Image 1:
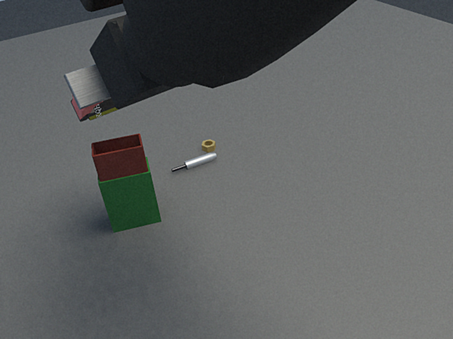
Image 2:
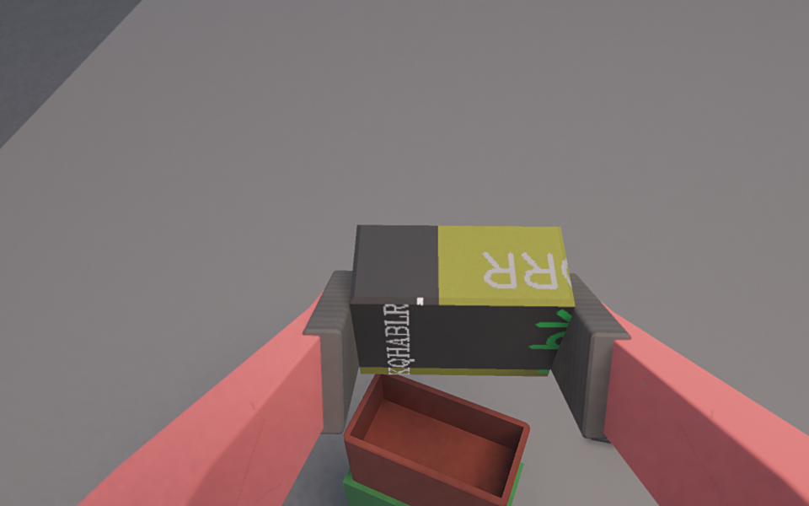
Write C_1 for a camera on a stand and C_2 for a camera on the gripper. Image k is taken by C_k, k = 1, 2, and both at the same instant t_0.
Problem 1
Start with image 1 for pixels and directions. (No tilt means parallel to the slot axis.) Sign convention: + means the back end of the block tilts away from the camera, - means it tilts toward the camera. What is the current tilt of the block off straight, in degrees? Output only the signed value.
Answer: -3.2

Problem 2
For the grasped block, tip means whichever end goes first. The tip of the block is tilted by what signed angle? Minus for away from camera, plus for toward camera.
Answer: -3.2°

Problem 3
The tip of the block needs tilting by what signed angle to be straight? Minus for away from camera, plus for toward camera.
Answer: +3.2°

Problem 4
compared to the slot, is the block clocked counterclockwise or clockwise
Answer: counterclockwise

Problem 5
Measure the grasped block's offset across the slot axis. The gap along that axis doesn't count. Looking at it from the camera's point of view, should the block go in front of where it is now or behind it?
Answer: front

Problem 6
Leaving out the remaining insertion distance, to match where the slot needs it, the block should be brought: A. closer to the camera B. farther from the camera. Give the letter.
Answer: A
